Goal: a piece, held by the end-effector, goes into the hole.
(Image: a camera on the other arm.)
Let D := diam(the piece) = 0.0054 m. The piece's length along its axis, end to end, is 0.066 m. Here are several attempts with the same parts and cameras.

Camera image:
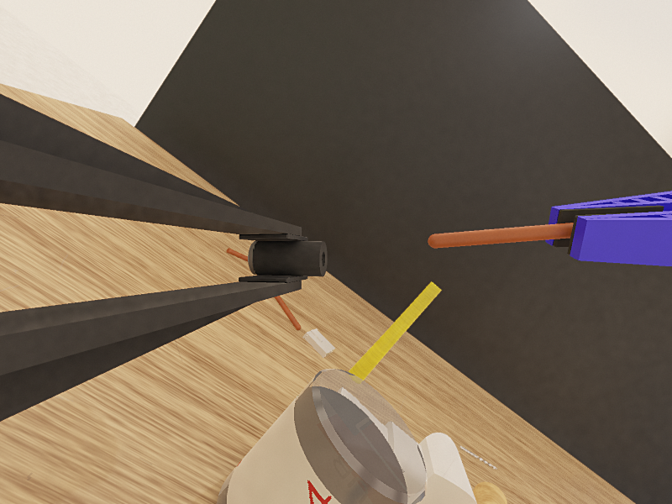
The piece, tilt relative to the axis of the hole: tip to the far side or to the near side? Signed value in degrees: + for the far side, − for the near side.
0

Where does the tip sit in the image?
(428, 241)

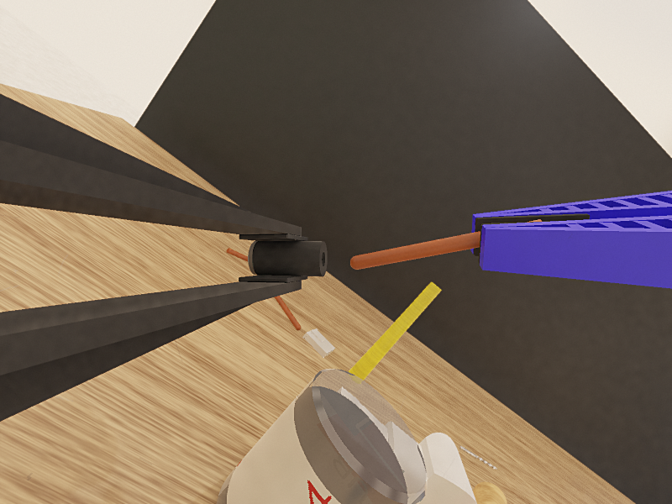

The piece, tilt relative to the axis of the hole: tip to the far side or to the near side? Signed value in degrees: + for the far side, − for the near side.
+9

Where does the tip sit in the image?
(350, 263)

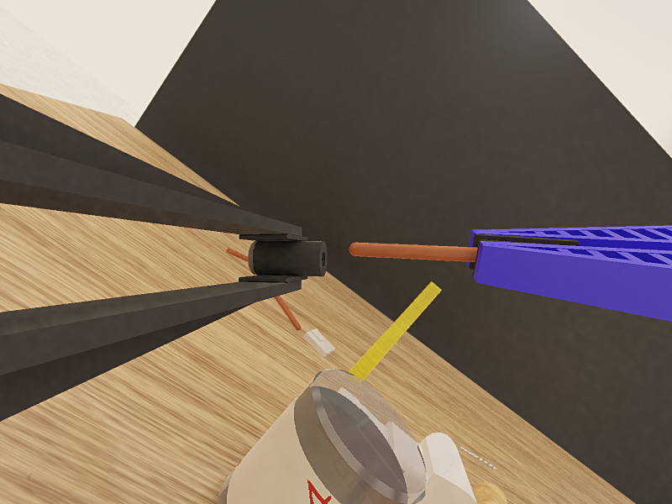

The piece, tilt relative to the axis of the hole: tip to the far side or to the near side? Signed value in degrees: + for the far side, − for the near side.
-1

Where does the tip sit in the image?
(349, 249)

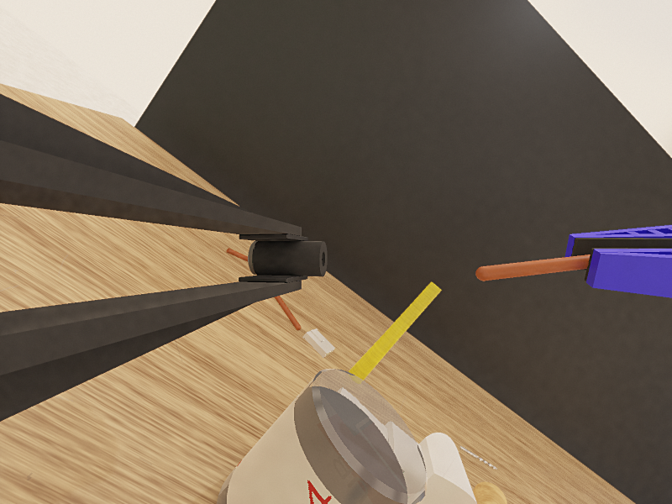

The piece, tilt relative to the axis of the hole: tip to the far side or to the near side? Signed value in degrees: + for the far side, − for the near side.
-19

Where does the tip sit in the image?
(476, 274)

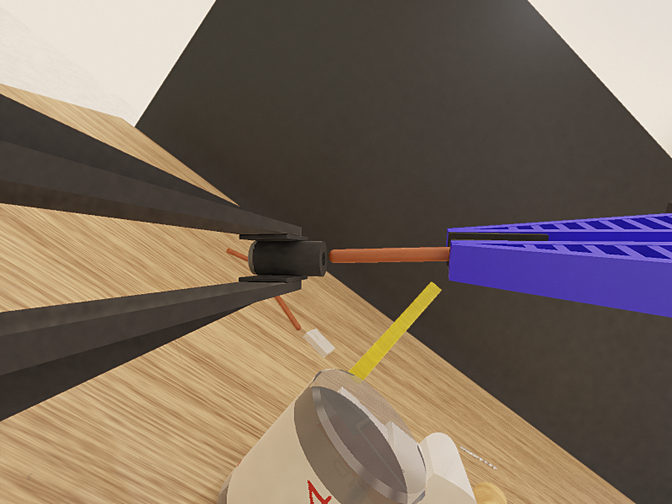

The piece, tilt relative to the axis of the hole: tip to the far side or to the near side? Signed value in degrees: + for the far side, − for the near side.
-5

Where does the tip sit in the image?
(328, 256)
